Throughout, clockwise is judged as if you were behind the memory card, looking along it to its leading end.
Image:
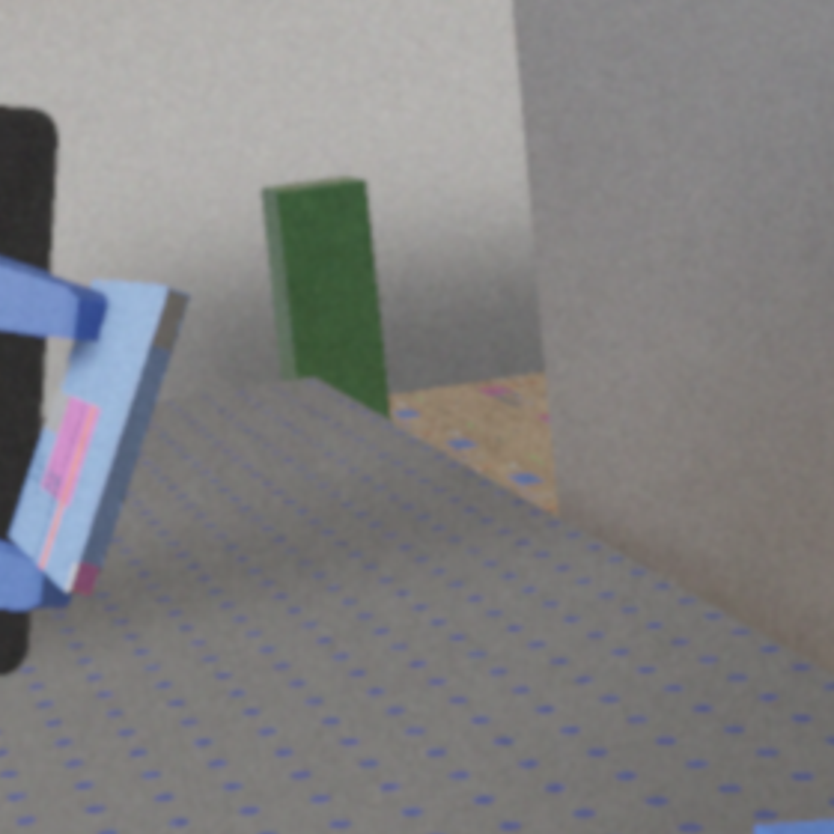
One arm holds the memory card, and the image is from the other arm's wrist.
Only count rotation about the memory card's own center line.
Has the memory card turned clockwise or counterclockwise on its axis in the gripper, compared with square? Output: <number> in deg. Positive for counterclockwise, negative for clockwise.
11
